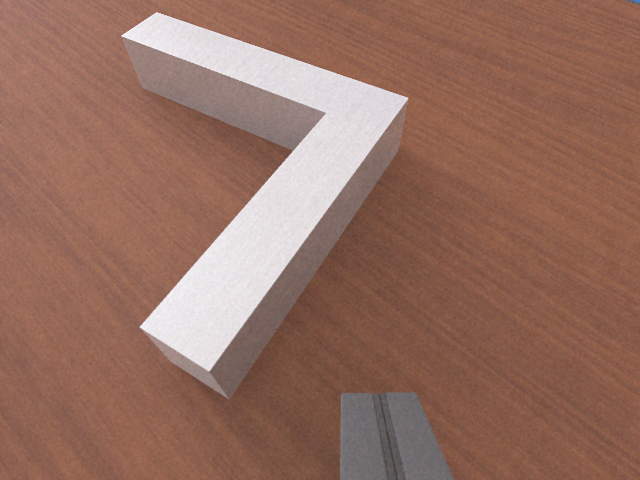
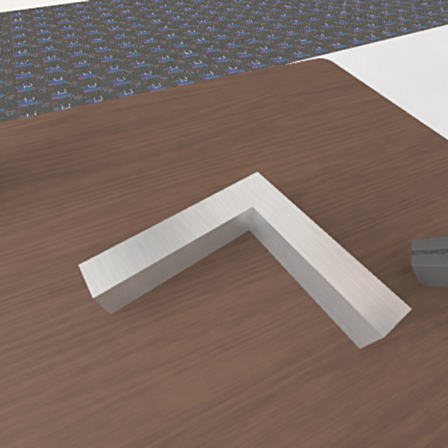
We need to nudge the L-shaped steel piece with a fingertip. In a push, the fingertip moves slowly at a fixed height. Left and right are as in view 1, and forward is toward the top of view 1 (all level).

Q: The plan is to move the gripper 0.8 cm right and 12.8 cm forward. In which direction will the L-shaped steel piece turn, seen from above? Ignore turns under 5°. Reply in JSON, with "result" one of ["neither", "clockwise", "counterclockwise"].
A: {"result": "counterclockwise"}

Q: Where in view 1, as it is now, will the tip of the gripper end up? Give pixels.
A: (374, 116)

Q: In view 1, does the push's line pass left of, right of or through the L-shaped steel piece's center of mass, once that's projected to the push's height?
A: Right of it
